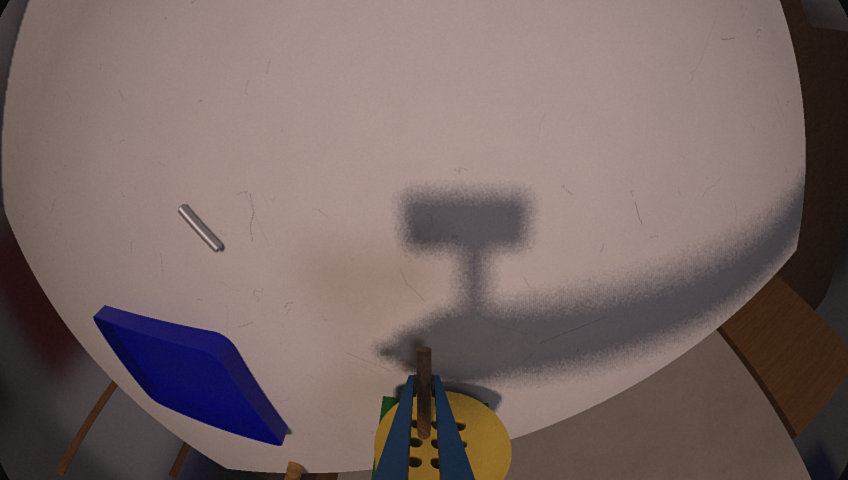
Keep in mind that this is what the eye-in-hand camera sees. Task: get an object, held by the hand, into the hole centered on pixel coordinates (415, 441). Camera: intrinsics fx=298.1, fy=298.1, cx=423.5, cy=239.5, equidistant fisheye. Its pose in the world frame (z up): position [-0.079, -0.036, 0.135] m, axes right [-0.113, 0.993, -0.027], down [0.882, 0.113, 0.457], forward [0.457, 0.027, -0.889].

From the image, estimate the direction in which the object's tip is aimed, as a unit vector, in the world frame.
[0.88, 0.11, 0.46]
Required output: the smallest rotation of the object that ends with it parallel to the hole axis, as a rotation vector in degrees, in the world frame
[0, 27, -7]
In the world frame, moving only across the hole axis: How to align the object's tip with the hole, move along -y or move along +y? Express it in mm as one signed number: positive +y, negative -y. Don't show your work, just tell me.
-4.7
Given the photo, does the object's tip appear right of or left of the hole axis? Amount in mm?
right, 4.4 mm
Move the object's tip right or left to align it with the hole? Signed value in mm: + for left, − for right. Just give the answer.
4.4
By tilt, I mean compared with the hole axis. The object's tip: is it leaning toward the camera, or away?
toward
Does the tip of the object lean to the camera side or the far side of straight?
It leans to the camera side, by 26°.
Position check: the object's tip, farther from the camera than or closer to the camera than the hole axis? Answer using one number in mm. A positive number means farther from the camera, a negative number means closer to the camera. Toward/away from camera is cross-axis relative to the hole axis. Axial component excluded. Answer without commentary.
2.5
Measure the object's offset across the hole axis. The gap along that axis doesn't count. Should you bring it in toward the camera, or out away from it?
In toward the camera
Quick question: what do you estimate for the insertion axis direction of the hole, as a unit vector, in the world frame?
[1.00, 0.00, 0.00]
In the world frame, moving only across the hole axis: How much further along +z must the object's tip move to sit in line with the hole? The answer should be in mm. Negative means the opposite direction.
1.6
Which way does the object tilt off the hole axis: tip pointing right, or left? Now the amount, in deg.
right, 11°
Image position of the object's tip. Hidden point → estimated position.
[424, 438]
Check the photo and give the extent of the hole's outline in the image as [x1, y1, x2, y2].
[408, 435, 423, 447]
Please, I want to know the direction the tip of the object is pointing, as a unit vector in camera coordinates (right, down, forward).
[0.00, 1.00, 0.00]
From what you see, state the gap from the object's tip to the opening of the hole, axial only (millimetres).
2.6 mm
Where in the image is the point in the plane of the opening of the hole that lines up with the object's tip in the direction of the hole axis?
[423, 439]
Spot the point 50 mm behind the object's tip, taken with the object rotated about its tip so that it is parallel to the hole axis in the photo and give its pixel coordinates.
[435, 396]
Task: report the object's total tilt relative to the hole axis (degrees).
28°
